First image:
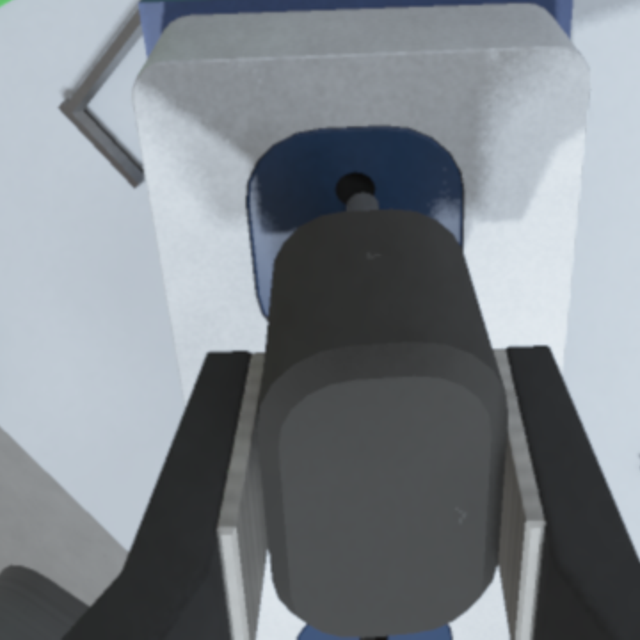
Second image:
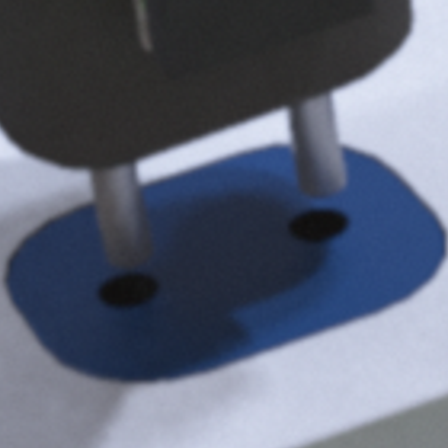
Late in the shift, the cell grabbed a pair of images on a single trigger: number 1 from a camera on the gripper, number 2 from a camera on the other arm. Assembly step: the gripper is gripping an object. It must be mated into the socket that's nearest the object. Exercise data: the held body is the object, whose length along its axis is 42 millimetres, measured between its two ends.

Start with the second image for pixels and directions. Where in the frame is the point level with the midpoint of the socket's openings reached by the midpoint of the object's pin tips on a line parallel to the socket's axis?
(230, 249)

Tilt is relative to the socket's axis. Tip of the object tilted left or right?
Right

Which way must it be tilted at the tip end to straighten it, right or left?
left

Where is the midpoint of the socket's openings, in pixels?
(223, 257)

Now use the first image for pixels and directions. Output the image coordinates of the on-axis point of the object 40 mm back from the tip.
(384, 496)

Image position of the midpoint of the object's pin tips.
(363, 262)

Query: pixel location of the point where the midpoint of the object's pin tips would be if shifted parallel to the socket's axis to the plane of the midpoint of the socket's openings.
(363, 251)

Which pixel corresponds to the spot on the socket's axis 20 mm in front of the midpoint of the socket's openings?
(361, 339)

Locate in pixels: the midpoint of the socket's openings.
(357, 245)

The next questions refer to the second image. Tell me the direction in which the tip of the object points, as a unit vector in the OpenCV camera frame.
[0.18, 0.75, 0.64]

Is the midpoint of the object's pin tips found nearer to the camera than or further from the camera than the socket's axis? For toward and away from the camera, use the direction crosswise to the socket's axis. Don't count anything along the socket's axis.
further

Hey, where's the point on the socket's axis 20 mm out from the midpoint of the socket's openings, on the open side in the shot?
(198, 67)

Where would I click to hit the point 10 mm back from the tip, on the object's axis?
(210, 129)

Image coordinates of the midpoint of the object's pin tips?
(227, 223)
